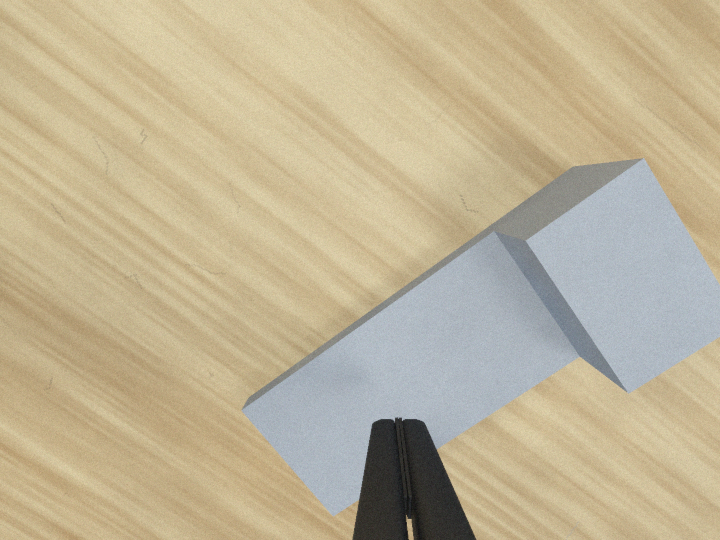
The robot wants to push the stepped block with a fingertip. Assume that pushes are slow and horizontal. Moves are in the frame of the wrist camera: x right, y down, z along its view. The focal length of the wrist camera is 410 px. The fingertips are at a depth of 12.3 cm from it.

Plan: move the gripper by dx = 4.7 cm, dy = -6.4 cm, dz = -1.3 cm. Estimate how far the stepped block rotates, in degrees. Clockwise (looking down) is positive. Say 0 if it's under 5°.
8

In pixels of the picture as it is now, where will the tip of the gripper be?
[575, 207]

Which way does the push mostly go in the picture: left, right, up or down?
up
